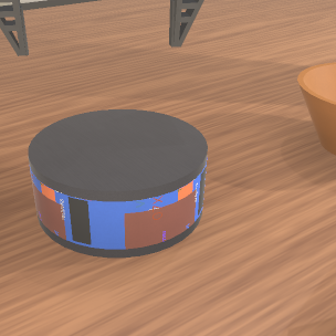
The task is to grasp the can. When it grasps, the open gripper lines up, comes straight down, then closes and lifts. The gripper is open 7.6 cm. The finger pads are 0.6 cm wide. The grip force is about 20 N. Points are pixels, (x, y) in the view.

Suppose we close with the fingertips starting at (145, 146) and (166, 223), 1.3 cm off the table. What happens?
A finger hits the can on the way in.
